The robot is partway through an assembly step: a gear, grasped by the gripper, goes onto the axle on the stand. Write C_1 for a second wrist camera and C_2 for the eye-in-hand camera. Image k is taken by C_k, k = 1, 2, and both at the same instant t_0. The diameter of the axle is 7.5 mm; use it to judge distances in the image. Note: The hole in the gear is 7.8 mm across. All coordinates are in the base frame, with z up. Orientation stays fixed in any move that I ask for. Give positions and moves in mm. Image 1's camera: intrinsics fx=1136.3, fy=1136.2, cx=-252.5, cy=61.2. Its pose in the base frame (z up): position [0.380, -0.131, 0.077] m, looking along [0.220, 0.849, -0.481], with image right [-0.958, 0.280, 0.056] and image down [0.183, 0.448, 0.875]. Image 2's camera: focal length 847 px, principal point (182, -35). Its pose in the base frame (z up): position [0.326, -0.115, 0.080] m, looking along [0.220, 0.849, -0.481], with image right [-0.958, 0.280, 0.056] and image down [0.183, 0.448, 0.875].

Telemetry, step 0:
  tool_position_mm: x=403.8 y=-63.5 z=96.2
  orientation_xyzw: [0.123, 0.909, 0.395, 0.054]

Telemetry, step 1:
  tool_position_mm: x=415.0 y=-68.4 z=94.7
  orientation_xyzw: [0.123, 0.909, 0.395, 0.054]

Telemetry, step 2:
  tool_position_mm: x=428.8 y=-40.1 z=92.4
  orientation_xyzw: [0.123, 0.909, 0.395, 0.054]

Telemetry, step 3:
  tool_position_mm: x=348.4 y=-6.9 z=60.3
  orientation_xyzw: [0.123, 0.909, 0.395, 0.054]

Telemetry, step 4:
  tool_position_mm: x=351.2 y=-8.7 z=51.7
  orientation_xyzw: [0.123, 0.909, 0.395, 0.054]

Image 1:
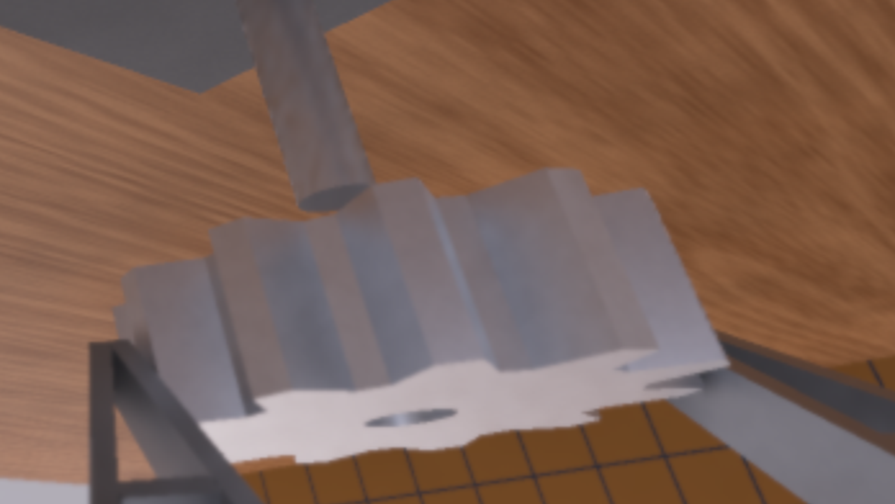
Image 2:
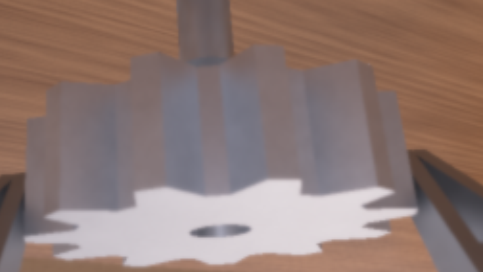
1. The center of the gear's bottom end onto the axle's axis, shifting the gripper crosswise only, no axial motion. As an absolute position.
x=351.2 y=-8.7 z=51.7
